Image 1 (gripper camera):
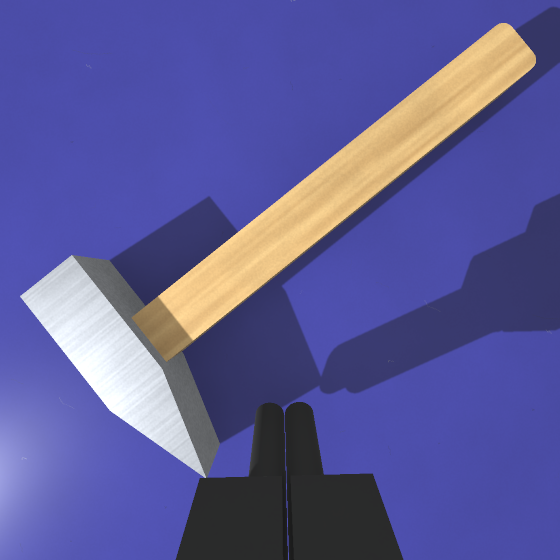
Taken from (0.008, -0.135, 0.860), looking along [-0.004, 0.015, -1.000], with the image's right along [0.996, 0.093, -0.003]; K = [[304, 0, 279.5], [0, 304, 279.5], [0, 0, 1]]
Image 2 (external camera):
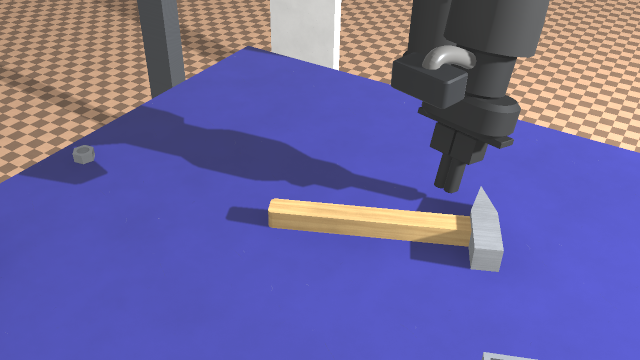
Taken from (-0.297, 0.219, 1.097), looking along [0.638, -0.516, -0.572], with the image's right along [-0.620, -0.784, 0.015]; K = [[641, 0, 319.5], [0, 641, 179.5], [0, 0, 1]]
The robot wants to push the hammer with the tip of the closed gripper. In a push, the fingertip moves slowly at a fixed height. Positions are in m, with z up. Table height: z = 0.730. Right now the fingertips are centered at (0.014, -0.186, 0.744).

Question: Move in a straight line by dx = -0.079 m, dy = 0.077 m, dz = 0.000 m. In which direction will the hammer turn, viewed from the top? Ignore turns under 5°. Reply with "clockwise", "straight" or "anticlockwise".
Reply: anticlockwise

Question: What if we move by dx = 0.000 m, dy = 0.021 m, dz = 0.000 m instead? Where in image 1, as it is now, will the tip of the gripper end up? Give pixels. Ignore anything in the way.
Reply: (289, 367)
